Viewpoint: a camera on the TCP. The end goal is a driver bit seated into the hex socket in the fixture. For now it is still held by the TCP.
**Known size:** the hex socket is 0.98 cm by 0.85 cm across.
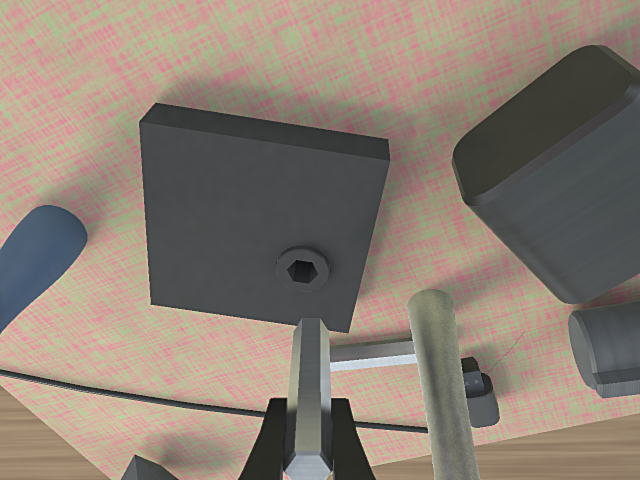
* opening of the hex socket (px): (302,271)
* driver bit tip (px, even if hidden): (311,330)
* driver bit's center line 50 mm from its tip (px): (307,467)
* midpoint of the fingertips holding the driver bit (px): (309,406)
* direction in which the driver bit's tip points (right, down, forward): [0.00, -0.34, 0.94]
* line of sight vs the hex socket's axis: 39 degrees
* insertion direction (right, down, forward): [0.06, -0.58, 0.81]
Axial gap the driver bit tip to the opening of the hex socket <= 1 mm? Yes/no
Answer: no
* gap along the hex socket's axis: 22.3 mm
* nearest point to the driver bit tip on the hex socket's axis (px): (295,323)
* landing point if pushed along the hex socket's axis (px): (316,278)
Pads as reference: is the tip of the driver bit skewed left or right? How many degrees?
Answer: 0 degrees
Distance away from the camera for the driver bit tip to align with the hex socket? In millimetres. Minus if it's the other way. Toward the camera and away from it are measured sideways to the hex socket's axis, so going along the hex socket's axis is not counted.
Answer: -1.8
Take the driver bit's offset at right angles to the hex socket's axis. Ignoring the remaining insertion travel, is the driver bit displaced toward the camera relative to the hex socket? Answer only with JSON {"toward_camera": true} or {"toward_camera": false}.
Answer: {"toward_camera": false}
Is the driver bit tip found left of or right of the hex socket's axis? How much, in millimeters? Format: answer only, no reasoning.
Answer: right, 4.5 mm
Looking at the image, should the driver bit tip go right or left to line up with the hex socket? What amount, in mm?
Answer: left, 4.5 mm
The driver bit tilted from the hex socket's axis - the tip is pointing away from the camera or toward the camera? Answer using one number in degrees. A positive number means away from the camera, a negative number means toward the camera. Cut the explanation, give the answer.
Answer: 16
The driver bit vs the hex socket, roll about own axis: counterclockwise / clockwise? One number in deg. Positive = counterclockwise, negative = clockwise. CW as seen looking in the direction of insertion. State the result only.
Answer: 8
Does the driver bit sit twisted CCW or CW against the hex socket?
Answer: It sits twisted 8° CCW.
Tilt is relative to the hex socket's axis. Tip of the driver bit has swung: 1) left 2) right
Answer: 1
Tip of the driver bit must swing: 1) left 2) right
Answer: 2
